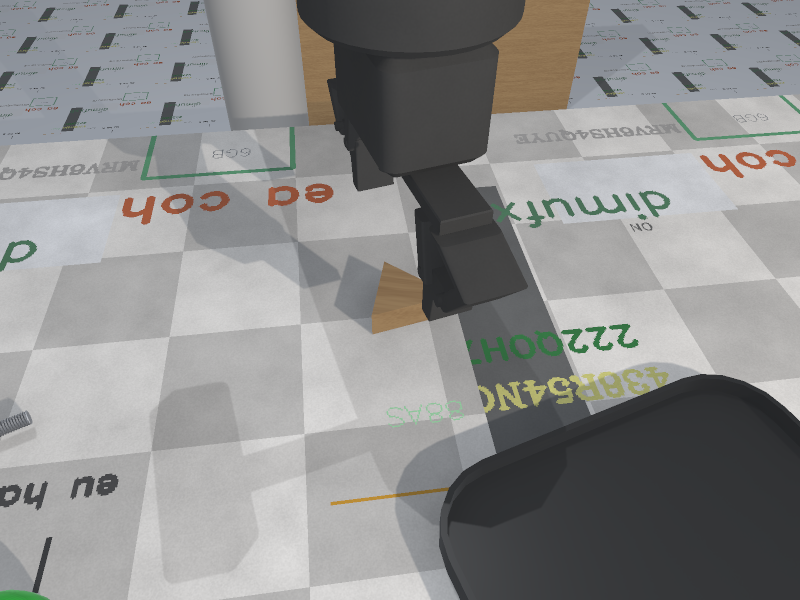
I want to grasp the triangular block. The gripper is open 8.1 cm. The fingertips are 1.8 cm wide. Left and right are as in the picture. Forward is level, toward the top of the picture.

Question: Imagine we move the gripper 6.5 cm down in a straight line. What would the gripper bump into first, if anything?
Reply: The table
